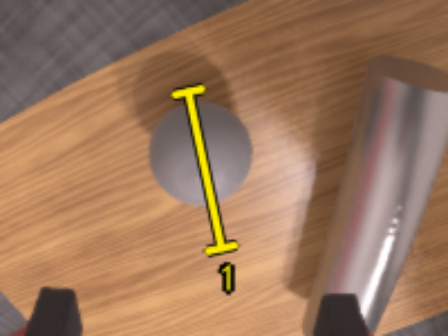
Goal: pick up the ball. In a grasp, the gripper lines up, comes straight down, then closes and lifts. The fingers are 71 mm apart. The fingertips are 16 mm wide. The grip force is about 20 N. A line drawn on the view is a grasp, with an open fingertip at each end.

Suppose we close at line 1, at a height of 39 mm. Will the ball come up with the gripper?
No.
